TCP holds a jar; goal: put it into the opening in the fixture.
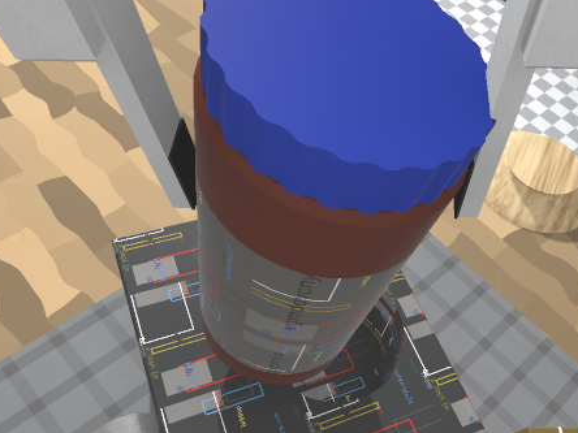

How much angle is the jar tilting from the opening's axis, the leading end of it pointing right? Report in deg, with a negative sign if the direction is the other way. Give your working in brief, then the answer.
Leading end at (276, 317)
50 mm back along its center line: (295, 255)
If it were straight, that would be at (273, 251)
The difference has a component of 22.7 px right
At about 2.89 px/mm, that's 22.7 / 2.89 = 7.9 mm
Its rear end leans asin(7.9 / 50) = 9° that way, so its leading end points left
=> -9
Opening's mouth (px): (333, 331)
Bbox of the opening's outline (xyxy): [259, 270, 404, 401]
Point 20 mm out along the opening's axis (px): (337, 312)
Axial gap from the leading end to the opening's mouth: 10.5 mm
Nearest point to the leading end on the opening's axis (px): (335, 321)
